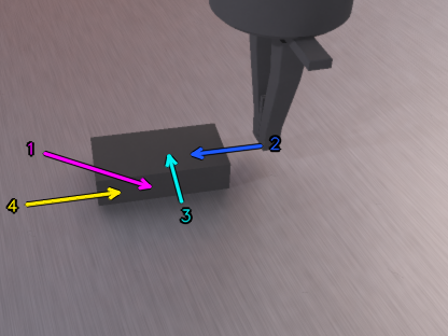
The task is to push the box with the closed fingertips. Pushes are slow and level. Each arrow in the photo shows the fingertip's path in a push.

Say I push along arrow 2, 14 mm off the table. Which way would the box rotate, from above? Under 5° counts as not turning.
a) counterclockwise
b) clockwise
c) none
c
